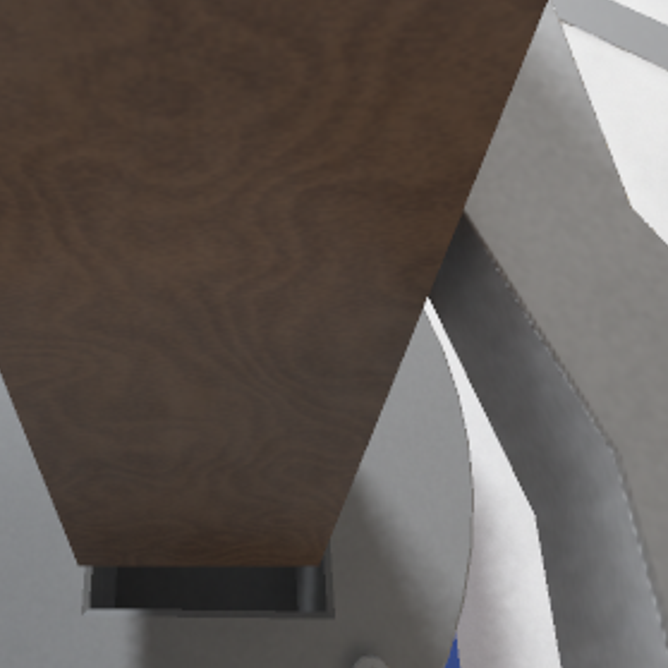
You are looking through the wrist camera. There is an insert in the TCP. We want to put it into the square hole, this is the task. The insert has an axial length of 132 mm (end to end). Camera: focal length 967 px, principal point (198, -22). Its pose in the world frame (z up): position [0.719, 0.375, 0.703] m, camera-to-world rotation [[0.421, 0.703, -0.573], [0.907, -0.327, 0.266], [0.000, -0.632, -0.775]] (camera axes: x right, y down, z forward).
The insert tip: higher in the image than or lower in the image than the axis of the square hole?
higher

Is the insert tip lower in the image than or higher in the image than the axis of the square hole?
higher

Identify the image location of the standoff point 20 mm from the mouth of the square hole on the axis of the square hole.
(209, 445)

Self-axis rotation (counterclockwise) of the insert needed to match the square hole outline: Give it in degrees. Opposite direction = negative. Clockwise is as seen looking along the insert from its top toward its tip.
-0.6

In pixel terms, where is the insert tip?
(198, 438)

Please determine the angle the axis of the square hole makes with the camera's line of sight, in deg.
11.9°

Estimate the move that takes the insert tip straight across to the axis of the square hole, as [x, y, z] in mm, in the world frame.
[2.1, 0.8, 0.0]

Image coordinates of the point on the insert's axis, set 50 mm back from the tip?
(198, 288)

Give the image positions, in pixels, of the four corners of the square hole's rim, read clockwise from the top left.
(105, 362), (312, 364), (327, 610), (88, 607)

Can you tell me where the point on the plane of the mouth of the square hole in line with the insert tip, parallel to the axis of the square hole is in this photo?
(198, 466)

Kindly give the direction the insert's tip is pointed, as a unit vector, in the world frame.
[0.05, -0.02, -1.00]

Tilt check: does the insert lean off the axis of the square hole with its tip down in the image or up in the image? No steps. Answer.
down

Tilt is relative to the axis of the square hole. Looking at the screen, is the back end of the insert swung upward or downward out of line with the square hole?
upward

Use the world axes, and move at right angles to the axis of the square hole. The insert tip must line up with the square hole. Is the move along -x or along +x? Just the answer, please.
+x

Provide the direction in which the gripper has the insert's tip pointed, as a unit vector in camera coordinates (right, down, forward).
[0.00, 0.67, 0.74]

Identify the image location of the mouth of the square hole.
(208, 477)

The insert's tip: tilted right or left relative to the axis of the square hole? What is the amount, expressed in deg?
0.0°

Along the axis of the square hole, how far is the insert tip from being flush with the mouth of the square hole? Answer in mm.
Can't tell exactly from nearly end-on: about 15 to 33 mm. A side view would help.

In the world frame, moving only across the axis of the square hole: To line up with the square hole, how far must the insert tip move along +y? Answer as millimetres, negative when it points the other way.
1
